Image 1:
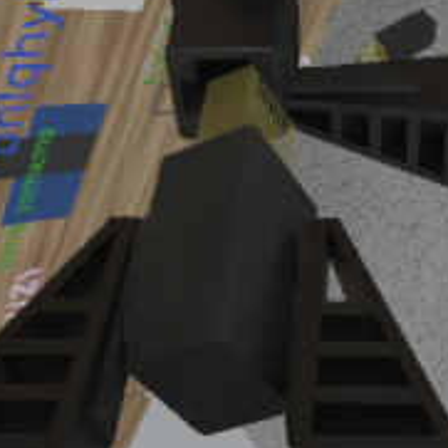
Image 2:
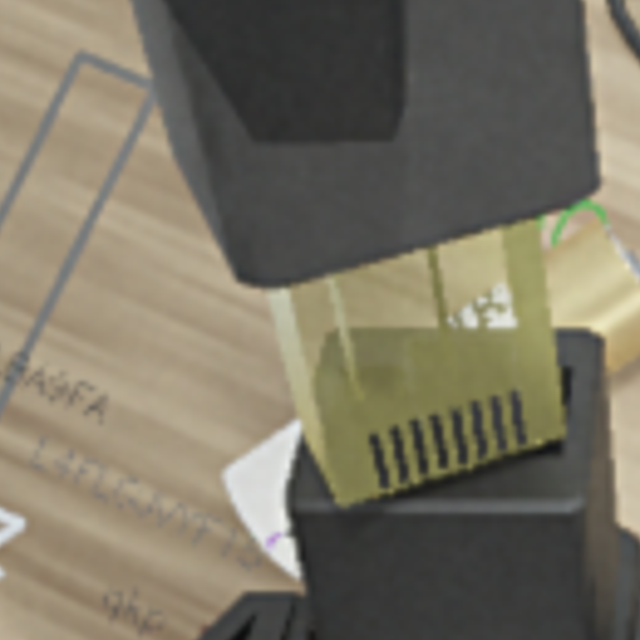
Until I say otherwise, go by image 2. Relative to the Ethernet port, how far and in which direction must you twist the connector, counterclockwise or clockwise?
Twist it 26° clockwise.
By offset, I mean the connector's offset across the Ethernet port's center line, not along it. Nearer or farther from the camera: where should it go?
farther
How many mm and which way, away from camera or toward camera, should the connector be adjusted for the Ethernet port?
3.5 mm away from the camera.
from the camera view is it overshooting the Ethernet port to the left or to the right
to the left
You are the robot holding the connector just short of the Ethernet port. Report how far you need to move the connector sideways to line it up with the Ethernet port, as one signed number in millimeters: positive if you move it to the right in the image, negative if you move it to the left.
+1.0 mm
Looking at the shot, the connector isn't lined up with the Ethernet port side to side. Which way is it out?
Left
